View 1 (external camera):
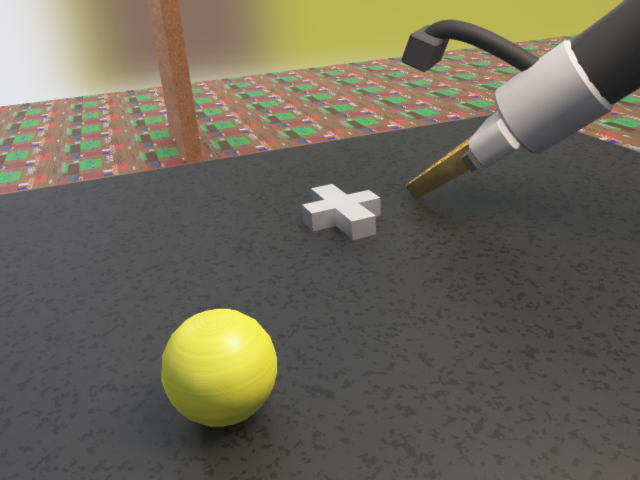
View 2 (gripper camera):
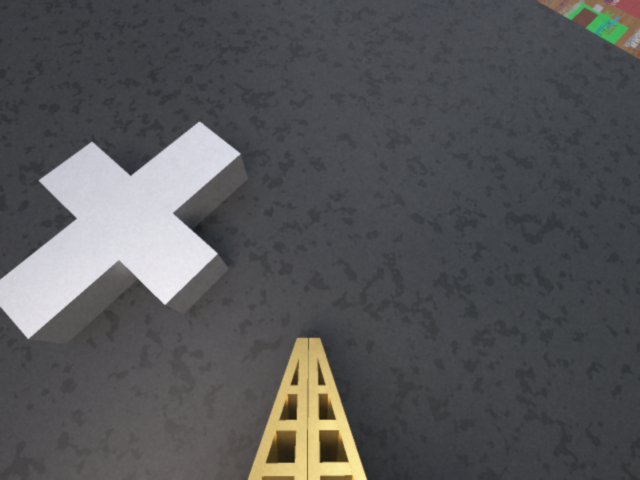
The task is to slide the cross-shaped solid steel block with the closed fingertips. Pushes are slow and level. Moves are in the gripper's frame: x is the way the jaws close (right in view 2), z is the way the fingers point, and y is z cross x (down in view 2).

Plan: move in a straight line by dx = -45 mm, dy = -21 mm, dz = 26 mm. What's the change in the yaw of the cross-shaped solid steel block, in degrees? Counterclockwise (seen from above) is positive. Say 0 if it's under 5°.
0
